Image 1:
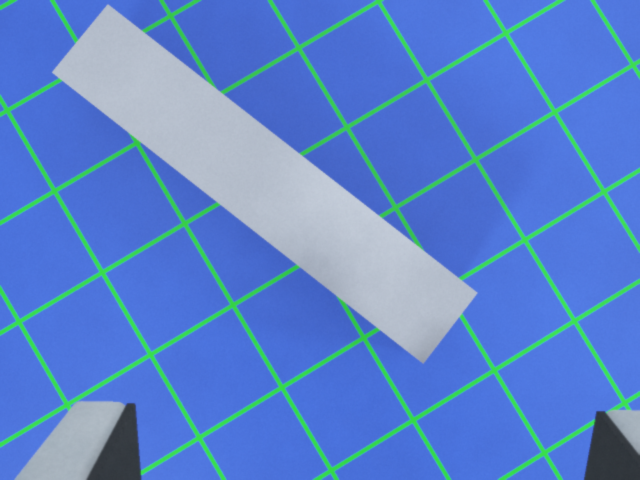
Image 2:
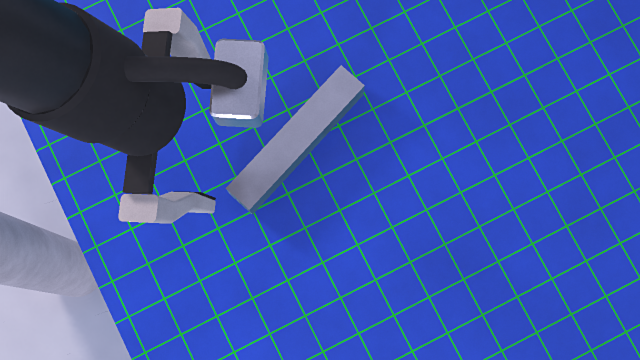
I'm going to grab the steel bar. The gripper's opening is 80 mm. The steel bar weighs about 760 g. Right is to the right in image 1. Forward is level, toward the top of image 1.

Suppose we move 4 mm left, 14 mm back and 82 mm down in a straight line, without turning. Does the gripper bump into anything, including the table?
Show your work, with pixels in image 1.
Path of the gripper's tip: (364, 457) to (330, 421)
Height above the table: 91 mm to 9 mm
Nothing is in the way.
Answer: No.
